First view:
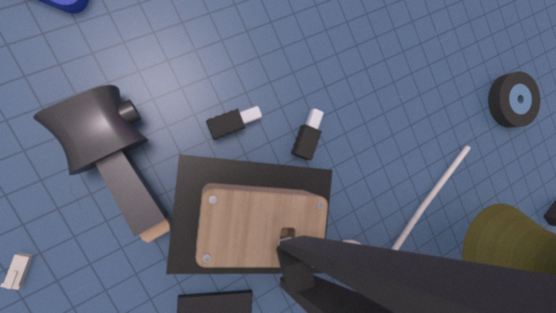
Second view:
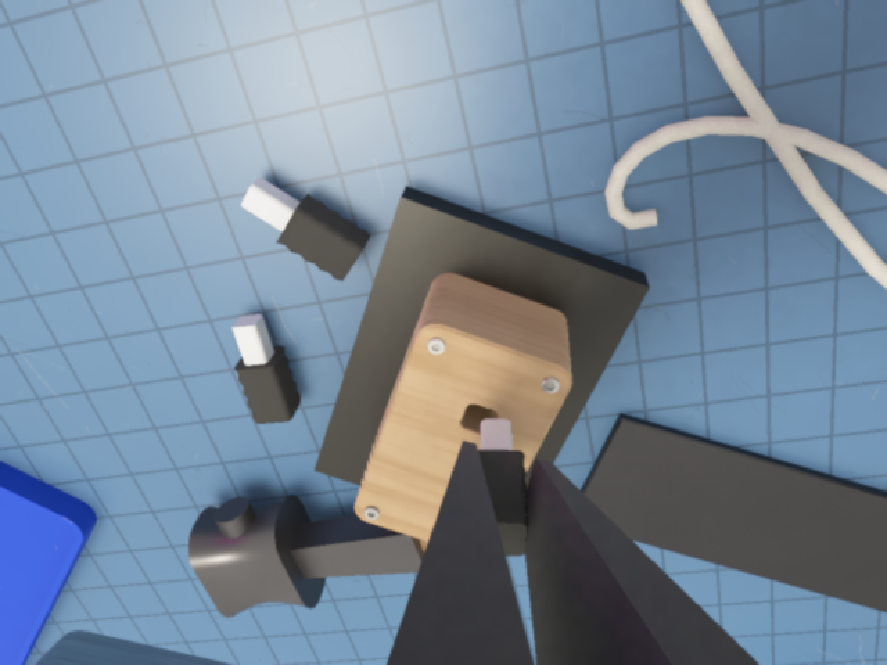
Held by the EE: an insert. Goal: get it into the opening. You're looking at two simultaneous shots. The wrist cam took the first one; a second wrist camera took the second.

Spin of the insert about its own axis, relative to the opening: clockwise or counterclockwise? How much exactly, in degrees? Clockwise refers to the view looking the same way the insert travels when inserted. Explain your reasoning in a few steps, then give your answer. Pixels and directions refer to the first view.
Across its tip, its midline runs from (279, 246) to (292, 242)
Matched to the opening, that would run from (279, 244) to (293, 245)
So it's rolled about 20° counterclockwise
So: Counterclockwise, 20 degrees
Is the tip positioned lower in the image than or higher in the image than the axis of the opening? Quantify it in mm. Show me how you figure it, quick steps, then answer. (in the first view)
Tip at (286, 244), opening at (287, 235)
Gap along the axis ≈ 0.9 mm
Pushed straight in, it lands at (285, 244)
Its miss has a component of 8.8 px down in the image
Scale that way ≈ 1.76 px/mm
Offset = 8.8 / 1.76 = 5.0 mm
So: Lower, 5.0 mm
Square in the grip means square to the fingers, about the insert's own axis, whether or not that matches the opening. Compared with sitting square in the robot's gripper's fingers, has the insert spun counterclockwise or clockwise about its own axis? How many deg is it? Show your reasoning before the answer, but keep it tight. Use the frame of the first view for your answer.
Across its tip, its midline runs from (279, 246) to (292, 242)
Square in the fingers, that would run from (279, 245) to (293, 244)
So it's rolled about 13° counterclockwise
So: Counterclockwise, 13 degrees
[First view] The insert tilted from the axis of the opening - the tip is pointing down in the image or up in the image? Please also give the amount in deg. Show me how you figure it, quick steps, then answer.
Tip at (286, 244)
30 mm back along its center line: (297, 271)
If it were straight, that would be at (305, 265)
The difference has a component of 6.1 px down in the image
At about 2.17 px/mm, that's 6.1 / 2.17 = 2.8 mm
Its rear end leans asin(2.8 / 30) = 5° that way, so its tip points up in the image
So: Up, 5 degrees
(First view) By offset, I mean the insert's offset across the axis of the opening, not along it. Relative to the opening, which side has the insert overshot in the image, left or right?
Left
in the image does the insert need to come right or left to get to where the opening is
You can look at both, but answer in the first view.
right
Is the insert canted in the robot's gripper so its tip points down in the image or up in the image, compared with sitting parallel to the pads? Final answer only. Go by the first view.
Up
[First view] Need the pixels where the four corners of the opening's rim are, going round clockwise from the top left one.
(281, 227), (295, 228), (294, 243), (279, 242)
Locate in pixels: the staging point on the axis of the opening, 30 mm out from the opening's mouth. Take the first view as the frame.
(306, 253)
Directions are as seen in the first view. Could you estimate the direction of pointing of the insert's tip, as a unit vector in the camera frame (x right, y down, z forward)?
[-0.14, -0.10, 0.99]
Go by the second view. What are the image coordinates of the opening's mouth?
(478, 419)
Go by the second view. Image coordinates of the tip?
(495, 429)
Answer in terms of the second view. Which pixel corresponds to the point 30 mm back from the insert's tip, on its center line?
(497, 522)
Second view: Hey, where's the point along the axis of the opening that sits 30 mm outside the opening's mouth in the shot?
(470, 497)
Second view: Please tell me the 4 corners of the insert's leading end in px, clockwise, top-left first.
(481, 419), (510, 419), (509, 439), (481, 439)
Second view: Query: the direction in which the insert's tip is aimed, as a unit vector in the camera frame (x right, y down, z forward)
[0.03, -0.62, 0.79]
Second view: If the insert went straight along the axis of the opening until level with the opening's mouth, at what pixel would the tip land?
(495, 427)
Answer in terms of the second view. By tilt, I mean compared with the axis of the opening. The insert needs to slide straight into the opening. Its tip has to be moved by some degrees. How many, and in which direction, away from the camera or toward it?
8 degrees, away from the camera.
